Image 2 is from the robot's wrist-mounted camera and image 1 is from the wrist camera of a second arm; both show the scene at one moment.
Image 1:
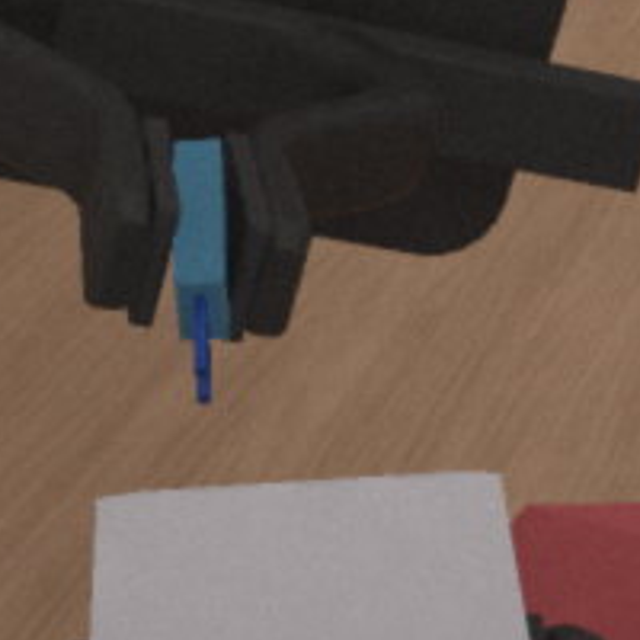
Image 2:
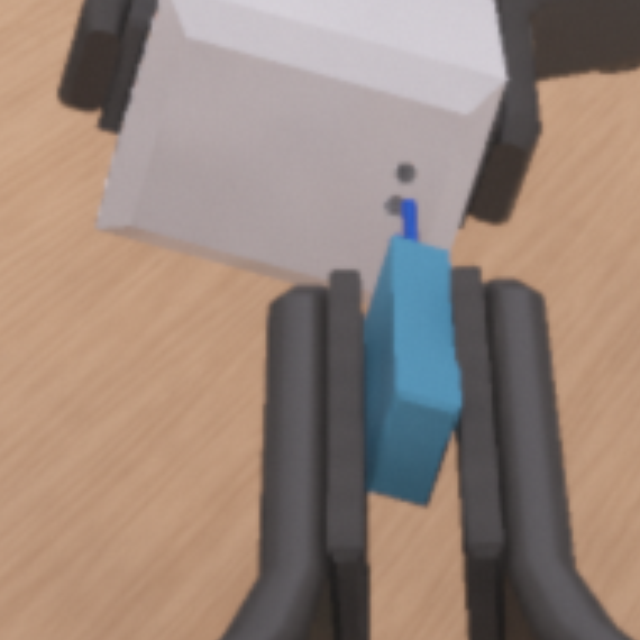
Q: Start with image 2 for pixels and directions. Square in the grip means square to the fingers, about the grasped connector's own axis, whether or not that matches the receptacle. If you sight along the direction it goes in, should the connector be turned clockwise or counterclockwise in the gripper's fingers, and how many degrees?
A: Counterclockwise, 19 degrees
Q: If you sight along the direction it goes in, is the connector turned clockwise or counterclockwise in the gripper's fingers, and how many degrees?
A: Clockwise, 19 degrees
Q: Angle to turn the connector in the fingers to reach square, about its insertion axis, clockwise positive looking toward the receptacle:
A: -19°
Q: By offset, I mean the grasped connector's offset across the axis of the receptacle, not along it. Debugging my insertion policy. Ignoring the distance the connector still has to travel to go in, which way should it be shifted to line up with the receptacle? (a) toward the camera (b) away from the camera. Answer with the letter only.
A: b
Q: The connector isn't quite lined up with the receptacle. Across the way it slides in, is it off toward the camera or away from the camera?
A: toward
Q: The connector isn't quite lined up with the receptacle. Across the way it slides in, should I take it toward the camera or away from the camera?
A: away
